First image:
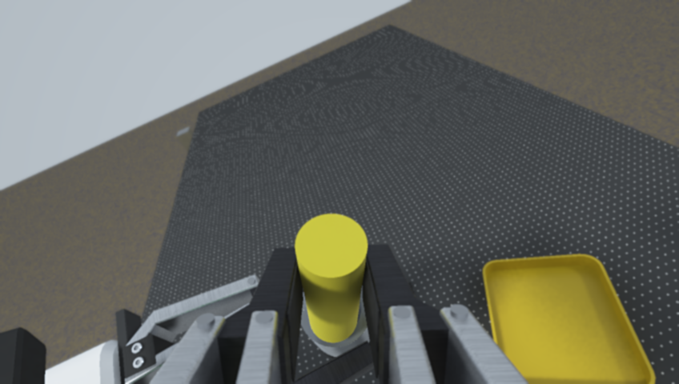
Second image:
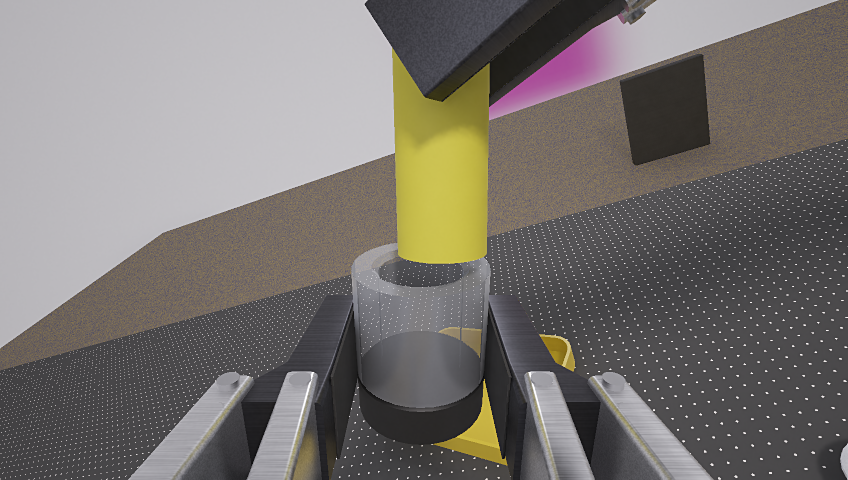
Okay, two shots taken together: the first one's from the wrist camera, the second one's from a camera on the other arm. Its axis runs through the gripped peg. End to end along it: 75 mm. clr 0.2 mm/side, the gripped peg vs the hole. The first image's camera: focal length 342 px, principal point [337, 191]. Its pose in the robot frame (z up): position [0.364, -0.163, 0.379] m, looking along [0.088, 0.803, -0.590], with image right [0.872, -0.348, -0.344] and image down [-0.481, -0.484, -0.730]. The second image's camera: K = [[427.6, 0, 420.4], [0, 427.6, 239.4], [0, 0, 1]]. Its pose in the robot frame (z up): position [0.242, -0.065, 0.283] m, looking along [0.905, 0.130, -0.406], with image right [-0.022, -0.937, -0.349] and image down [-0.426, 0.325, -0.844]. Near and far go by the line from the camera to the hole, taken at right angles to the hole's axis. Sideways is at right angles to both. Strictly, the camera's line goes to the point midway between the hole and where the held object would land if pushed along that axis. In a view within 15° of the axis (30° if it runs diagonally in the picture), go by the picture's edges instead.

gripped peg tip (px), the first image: [333, 317]
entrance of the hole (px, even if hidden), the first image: [335, 307]
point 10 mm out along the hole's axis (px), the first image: [332, 301]
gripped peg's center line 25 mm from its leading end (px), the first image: [332, 298]
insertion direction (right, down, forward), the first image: [0.13, 0.55, 0.82]
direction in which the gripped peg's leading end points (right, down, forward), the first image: [0.00, 0.62, 0.78]
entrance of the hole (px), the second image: [420, 265]
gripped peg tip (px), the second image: [442, 252]
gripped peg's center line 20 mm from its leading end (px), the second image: [441, 178]
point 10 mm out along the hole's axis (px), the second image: [420, 231]
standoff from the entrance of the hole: 5 mm
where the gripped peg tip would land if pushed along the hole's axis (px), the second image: [441, 269]
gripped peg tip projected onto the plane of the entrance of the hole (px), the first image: [334, 319]
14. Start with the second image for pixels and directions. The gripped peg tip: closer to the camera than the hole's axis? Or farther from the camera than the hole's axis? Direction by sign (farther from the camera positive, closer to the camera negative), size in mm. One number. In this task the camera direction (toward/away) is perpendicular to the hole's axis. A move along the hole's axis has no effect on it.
-3
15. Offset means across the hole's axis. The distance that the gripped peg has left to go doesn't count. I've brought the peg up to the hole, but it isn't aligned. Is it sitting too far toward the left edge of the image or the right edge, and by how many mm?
The right edge, 6 mm
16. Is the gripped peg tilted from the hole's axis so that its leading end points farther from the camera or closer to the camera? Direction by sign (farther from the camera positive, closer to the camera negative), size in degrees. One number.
-8
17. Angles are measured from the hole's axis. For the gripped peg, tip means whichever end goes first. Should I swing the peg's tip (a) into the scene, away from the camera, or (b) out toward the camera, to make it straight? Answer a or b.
a
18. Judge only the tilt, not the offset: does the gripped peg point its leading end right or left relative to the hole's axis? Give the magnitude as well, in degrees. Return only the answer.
1° right
